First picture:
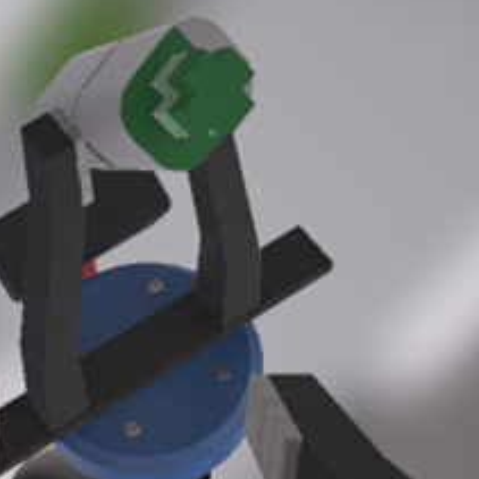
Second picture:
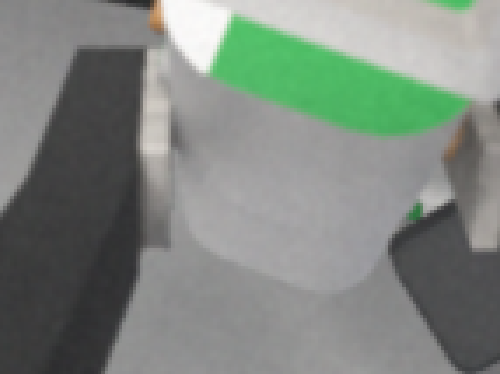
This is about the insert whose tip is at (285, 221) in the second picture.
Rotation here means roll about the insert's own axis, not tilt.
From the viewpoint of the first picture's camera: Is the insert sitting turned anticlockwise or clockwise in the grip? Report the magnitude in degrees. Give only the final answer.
22 deg anticlockwise
